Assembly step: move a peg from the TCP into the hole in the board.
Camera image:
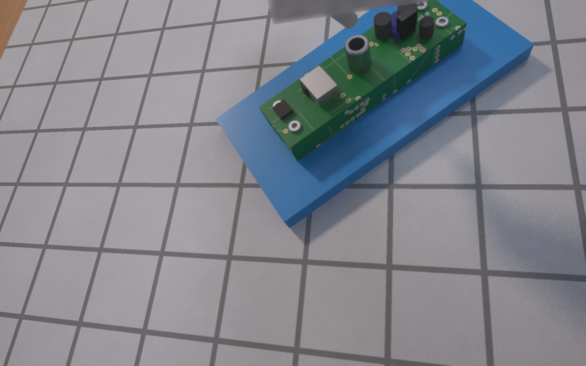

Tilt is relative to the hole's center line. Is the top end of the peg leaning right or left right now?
Left
